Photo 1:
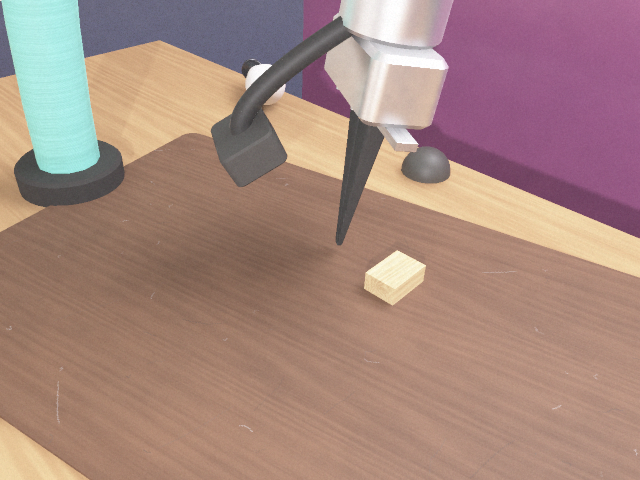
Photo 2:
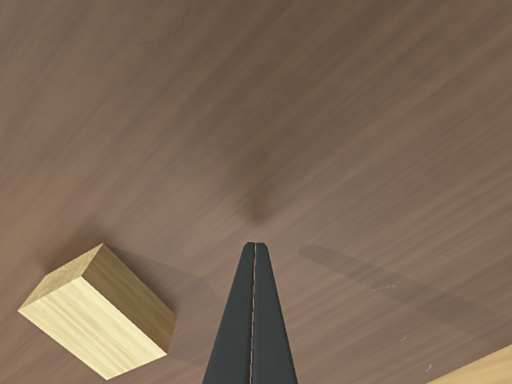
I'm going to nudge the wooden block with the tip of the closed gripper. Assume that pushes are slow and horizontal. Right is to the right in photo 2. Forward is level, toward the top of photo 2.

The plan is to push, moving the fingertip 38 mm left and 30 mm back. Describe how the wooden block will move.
It slides, and turns clockwise by about 20° (seen from above).

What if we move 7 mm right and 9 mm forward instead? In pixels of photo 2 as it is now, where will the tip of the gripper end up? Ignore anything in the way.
(283, 220)

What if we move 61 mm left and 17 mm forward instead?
(21, 192)
